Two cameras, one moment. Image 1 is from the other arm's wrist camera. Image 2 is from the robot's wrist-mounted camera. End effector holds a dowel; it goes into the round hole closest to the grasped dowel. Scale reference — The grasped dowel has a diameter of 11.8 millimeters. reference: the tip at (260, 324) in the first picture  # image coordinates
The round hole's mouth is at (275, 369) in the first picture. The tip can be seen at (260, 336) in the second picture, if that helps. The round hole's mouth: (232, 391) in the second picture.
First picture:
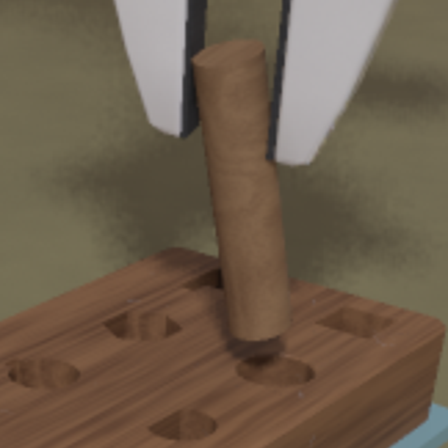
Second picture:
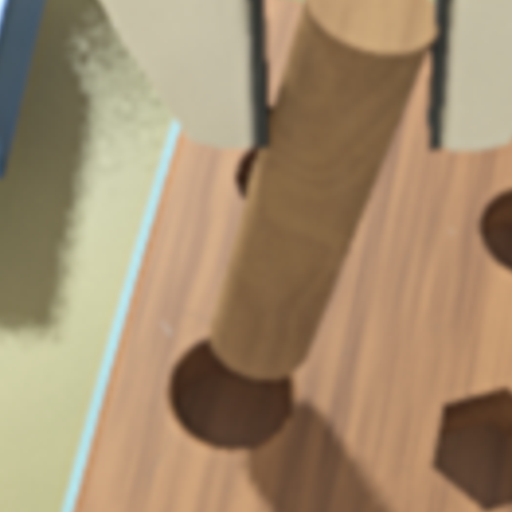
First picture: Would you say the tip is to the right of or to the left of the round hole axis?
Left

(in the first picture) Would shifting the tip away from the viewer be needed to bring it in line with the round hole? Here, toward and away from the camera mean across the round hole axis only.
Yes

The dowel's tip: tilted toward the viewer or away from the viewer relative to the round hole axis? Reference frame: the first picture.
Away

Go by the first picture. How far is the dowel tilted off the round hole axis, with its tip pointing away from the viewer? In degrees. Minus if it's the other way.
7
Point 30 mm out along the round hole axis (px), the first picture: (293, 214)
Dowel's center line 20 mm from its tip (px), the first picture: (248, 224)
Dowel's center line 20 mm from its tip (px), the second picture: (298, 223)
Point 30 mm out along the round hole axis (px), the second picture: (239, 270)
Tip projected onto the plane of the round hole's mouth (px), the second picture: (257, 371)
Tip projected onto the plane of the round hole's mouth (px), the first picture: (255, 371)

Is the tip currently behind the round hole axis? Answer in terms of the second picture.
Yes

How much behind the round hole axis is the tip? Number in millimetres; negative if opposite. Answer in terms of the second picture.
3

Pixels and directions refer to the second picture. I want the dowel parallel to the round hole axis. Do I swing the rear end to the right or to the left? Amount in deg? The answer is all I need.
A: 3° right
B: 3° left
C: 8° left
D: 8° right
C

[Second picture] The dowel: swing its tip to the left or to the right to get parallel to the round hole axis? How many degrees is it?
8° right
